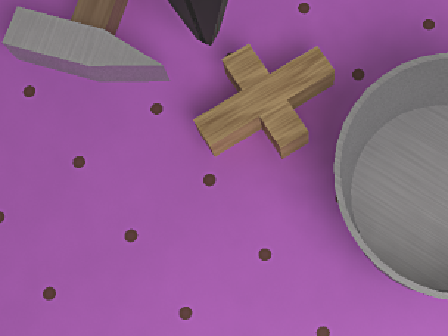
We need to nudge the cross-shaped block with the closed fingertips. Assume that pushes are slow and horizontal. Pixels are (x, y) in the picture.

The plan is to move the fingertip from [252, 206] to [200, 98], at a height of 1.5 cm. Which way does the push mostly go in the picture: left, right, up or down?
up

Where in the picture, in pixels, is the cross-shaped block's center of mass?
[265, 101]

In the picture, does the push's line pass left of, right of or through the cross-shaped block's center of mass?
Left of it

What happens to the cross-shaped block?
It slides, and turns clockwise by about 40° (seen from above).
